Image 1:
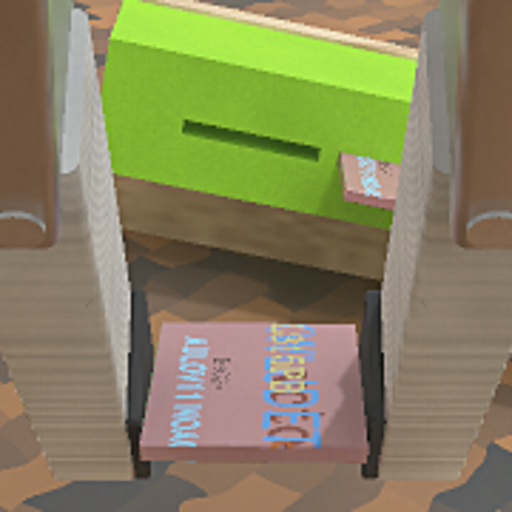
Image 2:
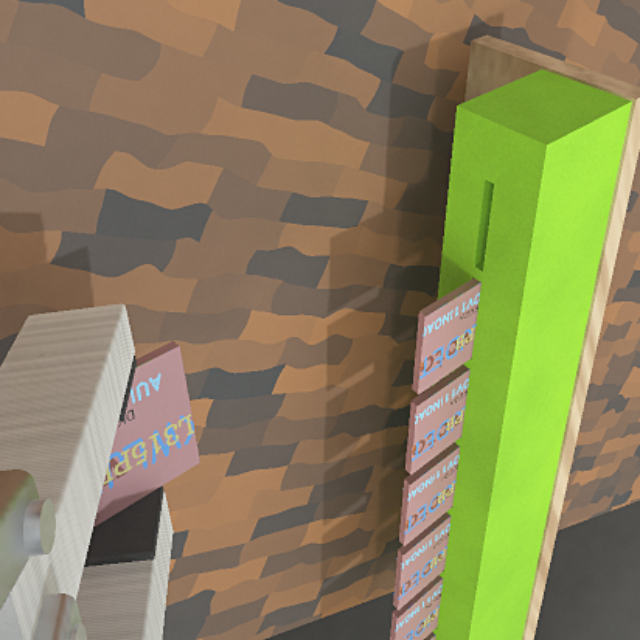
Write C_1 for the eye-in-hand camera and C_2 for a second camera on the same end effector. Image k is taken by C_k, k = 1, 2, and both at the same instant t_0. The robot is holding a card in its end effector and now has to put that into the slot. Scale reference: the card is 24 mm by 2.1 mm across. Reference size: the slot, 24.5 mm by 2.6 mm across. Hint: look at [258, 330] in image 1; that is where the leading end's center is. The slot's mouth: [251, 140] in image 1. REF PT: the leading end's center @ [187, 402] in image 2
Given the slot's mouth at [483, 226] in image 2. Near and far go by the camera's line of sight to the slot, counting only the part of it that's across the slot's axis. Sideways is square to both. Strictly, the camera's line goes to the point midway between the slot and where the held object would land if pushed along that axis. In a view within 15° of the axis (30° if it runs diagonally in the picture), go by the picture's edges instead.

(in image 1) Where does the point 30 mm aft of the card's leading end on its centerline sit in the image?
[253, 445]
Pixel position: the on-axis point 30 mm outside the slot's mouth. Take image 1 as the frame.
[251, 197]
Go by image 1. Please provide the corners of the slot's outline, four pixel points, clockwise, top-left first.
[184, 119], [321, 148], [318, 162], [181, 133]
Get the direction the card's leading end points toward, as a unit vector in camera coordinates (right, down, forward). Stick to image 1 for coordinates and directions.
[0.02, -0.48, 0.88]
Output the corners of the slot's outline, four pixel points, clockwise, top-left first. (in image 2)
[484, 178], [494, 183], [482, 271], [473, 266]
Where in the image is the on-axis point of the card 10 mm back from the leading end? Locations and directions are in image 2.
[138, 429]
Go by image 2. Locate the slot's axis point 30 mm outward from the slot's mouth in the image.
[392, 277]
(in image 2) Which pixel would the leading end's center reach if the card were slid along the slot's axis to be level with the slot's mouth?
[486, 231]
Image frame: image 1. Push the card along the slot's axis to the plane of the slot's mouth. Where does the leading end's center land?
[257, 137]
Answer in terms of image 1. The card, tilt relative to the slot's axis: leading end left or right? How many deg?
Right, 1°
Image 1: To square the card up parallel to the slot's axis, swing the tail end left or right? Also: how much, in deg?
Right, 1°
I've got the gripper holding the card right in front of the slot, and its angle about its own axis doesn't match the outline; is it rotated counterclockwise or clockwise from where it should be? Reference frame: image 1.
It's rotated 12° counterclockwise from where it should be.
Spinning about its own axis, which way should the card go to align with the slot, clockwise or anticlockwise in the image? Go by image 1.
It should go clockwise.
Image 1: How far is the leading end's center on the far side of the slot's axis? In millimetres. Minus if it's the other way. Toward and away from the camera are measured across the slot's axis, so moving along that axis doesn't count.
-1
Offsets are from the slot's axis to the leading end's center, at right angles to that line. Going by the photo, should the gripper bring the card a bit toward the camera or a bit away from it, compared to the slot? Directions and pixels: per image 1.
A bit away from the camera, 1 mm.
